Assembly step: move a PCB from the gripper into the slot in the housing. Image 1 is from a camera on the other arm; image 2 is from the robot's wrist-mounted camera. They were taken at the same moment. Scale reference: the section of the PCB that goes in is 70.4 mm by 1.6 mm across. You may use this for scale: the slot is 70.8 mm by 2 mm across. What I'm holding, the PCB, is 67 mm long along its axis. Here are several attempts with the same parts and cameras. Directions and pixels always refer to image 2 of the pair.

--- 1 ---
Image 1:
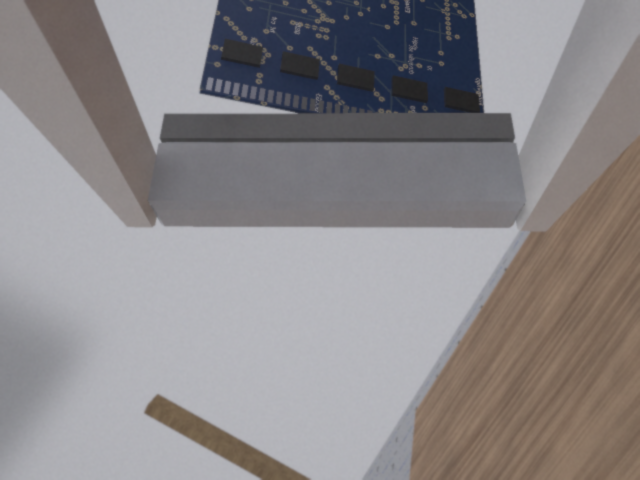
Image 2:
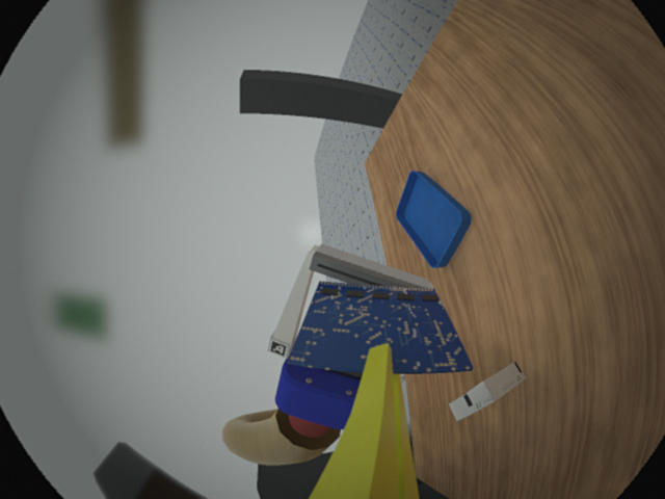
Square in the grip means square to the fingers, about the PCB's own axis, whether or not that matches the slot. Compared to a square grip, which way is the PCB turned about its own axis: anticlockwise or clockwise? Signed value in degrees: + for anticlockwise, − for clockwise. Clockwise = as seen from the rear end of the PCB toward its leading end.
-29

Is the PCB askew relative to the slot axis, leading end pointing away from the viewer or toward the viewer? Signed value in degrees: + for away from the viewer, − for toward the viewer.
-1

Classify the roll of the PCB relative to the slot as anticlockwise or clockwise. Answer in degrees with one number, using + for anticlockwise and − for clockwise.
15

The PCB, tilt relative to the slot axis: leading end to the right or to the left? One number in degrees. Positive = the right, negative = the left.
-2
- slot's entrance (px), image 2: (373, 283)
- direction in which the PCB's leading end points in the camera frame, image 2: [0.10, -0.30, 0.95]

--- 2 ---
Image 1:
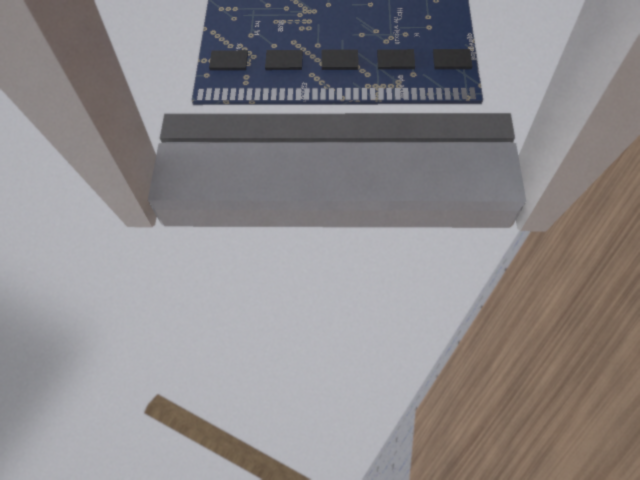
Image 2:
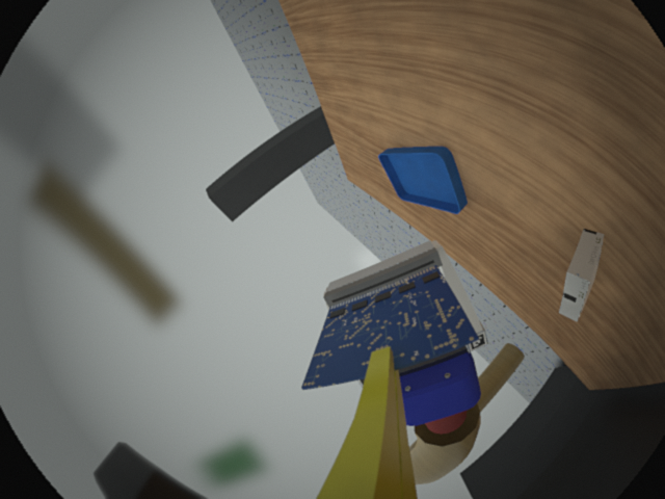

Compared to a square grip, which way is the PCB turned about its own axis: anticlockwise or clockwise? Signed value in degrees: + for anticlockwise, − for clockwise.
0

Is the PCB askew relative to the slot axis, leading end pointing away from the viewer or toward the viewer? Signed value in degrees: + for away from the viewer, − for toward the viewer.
0

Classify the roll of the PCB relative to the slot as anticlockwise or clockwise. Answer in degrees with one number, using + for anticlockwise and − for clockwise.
0

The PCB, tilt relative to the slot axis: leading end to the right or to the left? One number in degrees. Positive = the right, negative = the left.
0
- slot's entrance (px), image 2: (381, 283)
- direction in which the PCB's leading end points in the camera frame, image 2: [0.14, -0.28, 0.95]

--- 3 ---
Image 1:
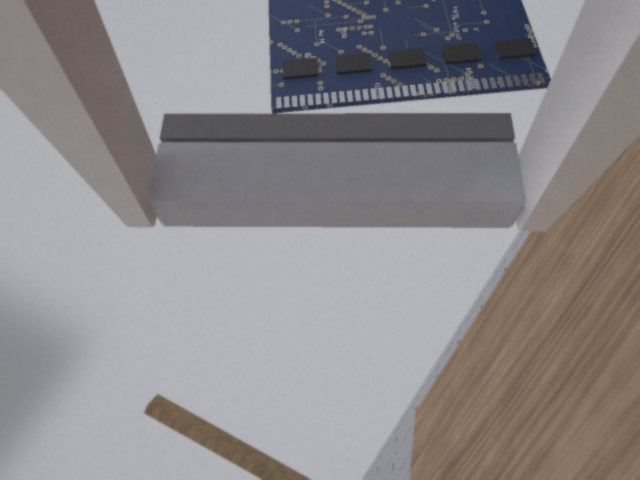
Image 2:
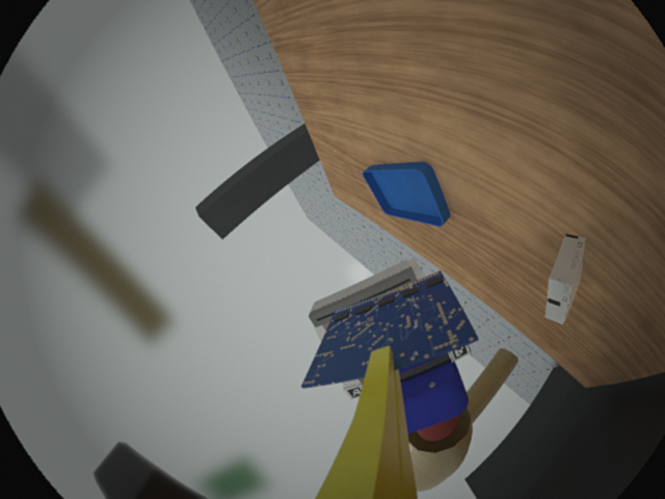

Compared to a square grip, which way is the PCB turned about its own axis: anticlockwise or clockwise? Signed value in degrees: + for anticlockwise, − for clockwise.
0

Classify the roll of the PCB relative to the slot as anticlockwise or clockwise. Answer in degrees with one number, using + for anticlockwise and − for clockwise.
-2

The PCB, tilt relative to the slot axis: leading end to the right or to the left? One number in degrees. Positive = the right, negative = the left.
5
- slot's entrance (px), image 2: (361, 301)
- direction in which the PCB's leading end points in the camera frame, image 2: [0.19, -0.22, 0.96]

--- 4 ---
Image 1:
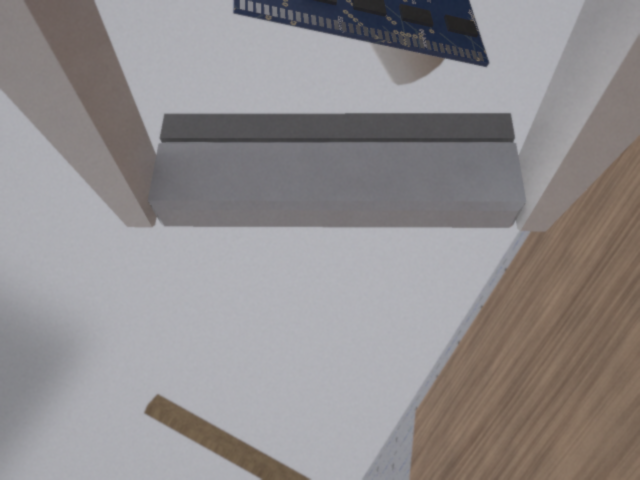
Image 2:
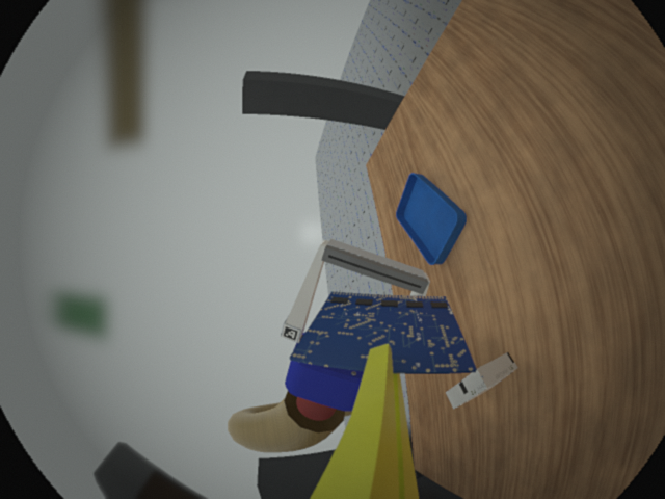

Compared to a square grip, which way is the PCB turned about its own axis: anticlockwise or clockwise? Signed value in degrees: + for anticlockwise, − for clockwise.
-25

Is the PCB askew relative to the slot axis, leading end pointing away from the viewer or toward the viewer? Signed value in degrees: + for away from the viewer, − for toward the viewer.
5

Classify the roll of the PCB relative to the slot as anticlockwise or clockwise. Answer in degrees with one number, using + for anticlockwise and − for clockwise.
19

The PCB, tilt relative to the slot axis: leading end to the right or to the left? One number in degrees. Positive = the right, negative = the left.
4
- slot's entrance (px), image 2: (376, 272)
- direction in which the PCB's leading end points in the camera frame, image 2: [0.21, -0.20, 0.96]
